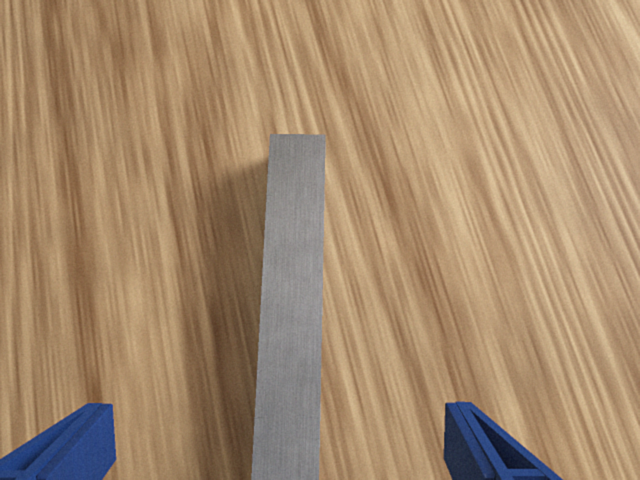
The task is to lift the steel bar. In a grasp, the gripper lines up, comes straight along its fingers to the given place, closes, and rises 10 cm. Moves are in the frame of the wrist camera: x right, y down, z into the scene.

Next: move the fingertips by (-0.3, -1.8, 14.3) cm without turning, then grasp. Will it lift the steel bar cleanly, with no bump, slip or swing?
Yes

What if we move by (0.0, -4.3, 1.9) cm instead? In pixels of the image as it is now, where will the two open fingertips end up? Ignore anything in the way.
(144, 238) and (426, 236)
